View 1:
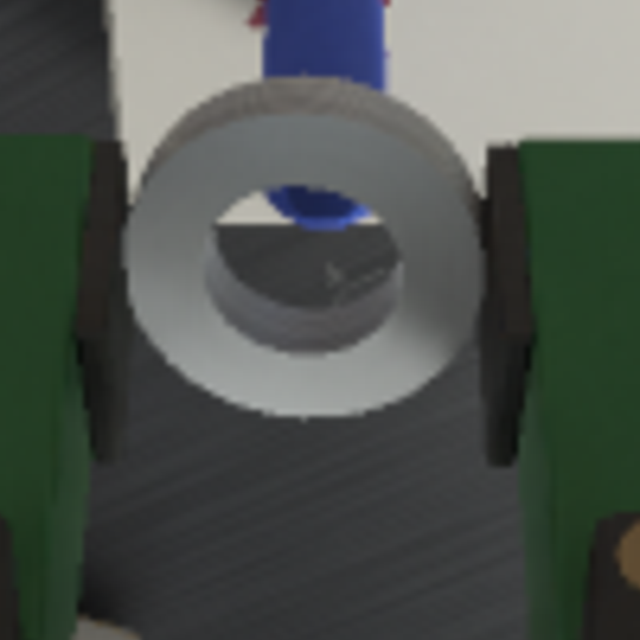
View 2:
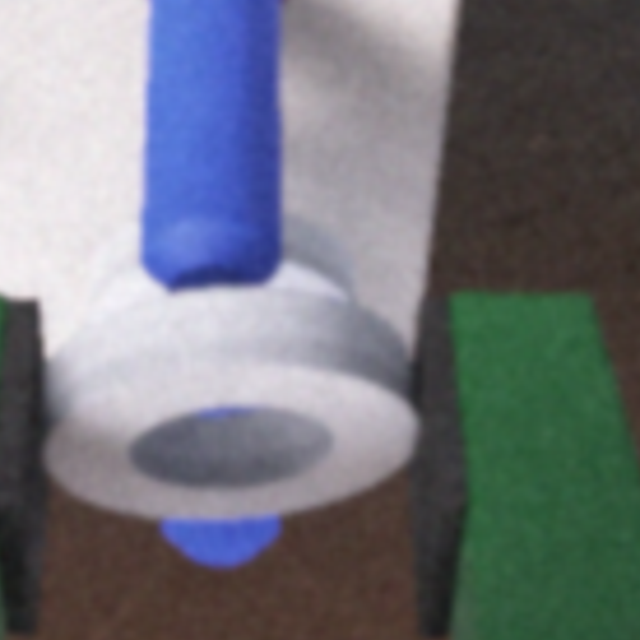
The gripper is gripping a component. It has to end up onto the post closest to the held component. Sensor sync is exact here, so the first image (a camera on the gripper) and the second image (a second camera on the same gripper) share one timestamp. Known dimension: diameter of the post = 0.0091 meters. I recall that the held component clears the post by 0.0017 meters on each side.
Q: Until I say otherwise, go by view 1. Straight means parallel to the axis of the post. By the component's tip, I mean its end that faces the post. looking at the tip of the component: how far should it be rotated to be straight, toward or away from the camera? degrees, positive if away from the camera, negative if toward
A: -4°
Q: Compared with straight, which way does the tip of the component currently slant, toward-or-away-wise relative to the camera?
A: Away from the camera
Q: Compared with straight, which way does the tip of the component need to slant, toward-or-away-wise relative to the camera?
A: Toward the camera
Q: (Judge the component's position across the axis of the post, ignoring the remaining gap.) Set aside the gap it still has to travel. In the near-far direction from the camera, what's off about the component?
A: It's too near the camera.
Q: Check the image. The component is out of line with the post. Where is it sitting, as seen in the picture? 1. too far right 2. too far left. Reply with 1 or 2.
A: 2
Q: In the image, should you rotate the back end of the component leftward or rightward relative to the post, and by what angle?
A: Rightward, 4°
